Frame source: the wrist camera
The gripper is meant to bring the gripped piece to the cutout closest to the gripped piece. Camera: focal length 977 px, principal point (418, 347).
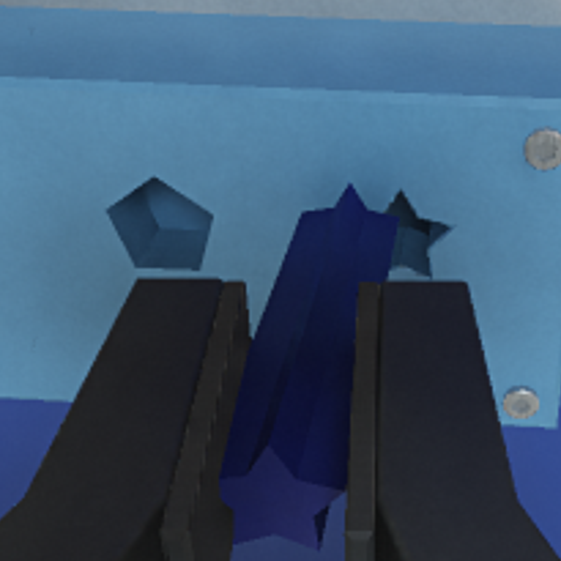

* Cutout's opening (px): (400, 239)
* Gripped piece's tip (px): (350, 228)
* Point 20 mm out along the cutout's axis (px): (385, 326)
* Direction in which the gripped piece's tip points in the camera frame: [0.07, -0.56, 0.83]
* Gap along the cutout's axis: 1.8 mm
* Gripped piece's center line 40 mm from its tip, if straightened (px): (296, 434)
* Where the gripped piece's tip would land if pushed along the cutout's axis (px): (352, 222)
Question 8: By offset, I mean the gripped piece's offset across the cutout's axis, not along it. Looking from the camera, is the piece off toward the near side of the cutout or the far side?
Near side
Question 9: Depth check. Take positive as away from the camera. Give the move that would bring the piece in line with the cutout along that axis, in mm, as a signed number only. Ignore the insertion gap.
+0.9
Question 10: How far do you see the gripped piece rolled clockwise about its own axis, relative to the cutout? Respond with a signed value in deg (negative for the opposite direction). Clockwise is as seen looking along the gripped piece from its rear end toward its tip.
0
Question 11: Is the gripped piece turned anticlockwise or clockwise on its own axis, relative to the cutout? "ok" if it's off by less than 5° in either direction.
ok
